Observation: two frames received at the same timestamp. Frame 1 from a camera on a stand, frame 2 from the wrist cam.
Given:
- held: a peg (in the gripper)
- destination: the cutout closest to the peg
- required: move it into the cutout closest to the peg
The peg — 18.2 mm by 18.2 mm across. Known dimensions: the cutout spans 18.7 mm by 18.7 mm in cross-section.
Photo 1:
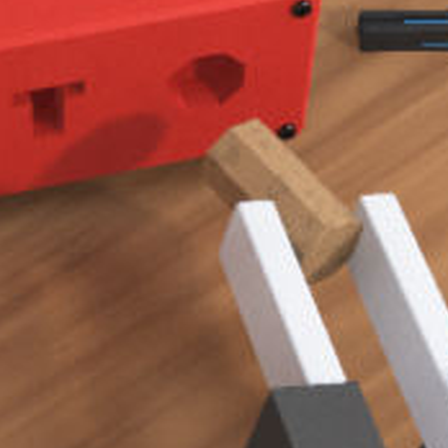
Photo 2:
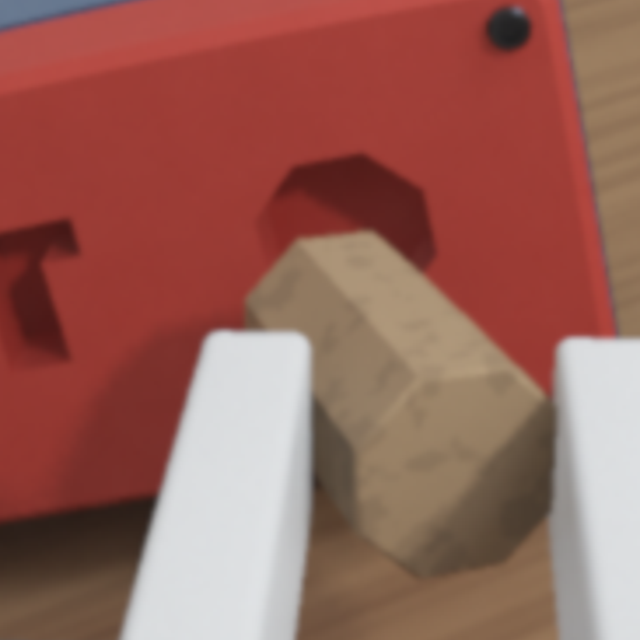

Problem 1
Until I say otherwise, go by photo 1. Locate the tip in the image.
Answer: [233, 151]

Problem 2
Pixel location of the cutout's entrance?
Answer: [206, 82]

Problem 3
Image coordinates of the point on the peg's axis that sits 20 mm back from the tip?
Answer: [288, 208]

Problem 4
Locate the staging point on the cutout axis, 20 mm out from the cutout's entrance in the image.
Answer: [231, 146]

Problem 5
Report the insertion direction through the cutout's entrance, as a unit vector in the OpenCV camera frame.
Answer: [-0.26, -0.72, 0.65]

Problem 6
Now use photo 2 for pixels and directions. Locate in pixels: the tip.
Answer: [335, 323]

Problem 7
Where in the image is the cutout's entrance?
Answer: [346, 238]

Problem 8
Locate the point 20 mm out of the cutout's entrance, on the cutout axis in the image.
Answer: [336, 317]

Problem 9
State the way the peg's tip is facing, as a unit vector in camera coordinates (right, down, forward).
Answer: [-0.35, -0.42, 0.84]

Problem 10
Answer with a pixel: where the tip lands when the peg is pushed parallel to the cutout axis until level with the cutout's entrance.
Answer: [345, 236]

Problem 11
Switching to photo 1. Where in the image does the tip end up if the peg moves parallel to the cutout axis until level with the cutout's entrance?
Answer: [206, 82]

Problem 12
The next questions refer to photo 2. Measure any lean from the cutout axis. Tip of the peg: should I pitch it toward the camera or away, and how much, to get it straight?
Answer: Toward, 7°

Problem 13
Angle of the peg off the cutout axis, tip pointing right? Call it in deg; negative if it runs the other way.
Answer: -20

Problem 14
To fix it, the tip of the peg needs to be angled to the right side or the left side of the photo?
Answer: It needs to be angled to the right side.

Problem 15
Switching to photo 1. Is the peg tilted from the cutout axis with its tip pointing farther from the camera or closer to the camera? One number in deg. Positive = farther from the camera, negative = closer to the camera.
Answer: -6

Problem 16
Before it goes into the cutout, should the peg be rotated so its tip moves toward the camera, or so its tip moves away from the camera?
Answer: It should be rotated so its tip moves away from the camera.
